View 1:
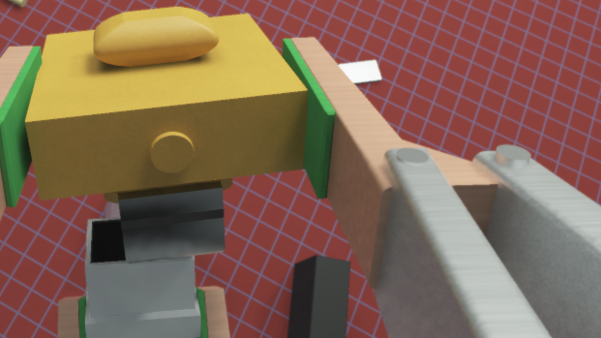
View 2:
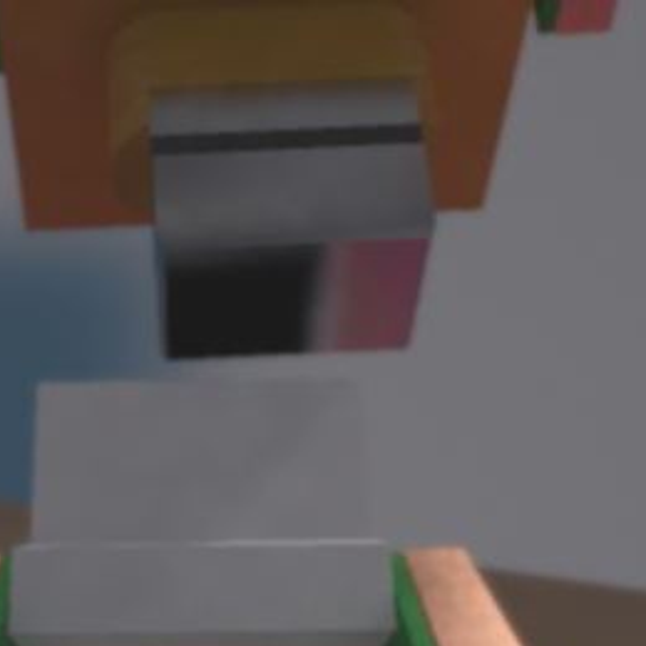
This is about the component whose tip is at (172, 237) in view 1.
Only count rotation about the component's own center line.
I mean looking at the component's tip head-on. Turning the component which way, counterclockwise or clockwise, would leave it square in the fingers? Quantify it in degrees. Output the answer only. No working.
counterclockwise, 5°
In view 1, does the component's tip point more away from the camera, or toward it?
away
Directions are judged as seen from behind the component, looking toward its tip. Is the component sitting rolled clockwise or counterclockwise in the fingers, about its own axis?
counterclockwise
